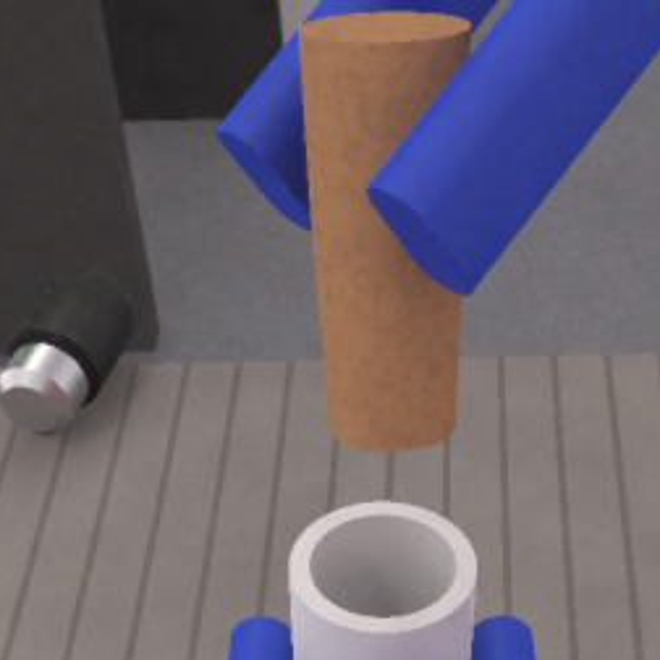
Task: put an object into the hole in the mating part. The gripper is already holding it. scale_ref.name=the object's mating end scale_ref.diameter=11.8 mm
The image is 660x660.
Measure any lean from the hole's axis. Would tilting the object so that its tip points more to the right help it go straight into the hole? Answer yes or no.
no
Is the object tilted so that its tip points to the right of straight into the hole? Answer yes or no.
yes
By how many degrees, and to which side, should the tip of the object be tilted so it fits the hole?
2° to the left
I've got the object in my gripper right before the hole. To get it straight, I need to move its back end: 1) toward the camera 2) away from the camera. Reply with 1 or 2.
1
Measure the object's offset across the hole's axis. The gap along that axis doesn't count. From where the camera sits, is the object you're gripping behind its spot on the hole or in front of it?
Behind
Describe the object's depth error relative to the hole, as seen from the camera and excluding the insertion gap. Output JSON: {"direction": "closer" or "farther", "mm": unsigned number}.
{"direction": "farther", "mm": 5}
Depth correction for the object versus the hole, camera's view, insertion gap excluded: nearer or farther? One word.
nearer
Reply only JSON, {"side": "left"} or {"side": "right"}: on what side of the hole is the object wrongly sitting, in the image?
{"side": "right"}
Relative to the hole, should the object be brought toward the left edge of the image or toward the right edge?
It should be brought toward the left edge.
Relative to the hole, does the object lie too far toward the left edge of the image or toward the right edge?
It lies too far toward the right edge.
